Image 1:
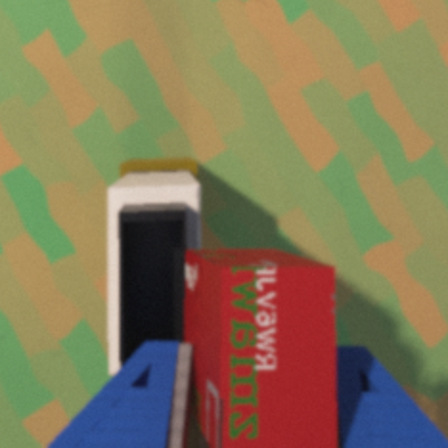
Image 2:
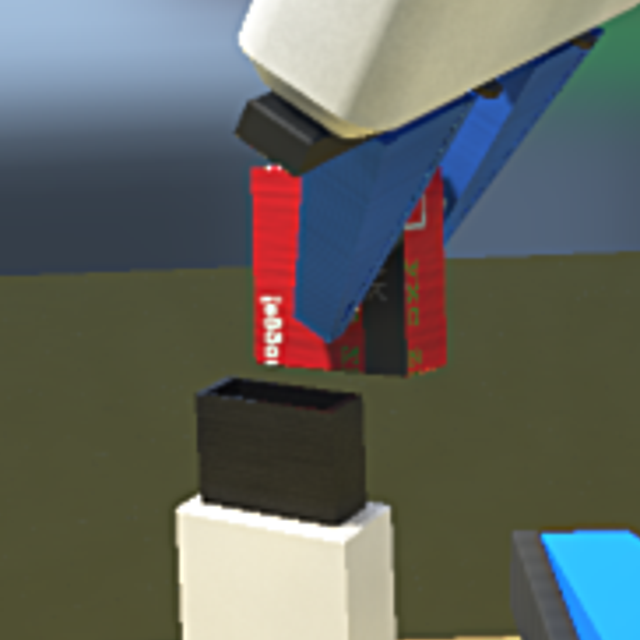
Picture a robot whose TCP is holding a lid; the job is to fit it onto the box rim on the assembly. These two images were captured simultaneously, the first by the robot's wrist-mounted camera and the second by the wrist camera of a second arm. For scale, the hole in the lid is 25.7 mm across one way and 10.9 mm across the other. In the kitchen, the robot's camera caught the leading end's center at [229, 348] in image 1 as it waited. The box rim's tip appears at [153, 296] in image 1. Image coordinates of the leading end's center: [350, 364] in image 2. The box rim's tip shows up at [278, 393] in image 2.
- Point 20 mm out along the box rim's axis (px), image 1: [151, 321]
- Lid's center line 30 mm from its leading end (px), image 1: [274, 393]
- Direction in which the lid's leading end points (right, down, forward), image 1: [-0.19, 0.21, 0.96]
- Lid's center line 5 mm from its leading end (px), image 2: [349, 333]
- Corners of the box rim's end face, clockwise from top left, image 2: [195, 393], [228, 376], [362, 394], [332, 412]
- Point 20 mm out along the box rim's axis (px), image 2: [273, 271]
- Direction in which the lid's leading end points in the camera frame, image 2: [0.02, 1.00, -0.04]
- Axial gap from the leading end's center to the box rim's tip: 2.7 mm
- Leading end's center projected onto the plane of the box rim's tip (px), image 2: [351, 380]
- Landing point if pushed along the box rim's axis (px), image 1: [228, 344]

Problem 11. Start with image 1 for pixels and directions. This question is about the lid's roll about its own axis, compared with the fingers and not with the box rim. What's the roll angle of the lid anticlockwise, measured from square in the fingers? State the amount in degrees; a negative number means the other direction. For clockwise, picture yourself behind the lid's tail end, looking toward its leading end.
+1

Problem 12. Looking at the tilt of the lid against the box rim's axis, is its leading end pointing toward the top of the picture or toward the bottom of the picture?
Down

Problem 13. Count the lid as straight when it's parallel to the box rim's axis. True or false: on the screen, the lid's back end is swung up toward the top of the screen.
True

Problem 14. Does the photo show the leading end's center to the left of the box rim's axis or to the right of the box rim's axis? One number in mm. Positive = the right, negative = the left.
+11.3

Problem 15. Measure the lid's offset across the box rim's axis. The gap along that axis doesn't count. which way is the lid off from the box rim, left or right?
right

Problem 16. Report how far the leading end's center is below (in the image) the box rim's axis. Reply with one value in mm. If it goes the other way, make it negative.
+7.1

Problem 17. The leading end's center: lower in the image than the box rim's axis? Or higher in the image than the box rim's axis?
Lower

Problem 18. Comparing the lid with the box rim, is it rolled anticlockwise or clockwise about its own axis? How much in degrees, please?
Clockwise, 3 degrees

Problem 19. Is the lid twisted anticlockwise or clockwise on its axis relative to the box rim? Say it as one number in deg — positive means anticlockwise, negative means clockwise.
-3

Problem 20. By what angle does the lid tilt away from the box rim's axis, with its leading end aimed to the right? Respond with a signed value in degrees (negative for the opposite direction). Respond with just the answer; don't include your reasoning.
-6

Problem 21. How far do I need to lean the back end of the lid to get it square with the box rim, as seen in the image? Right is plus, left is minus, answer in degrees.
-6°
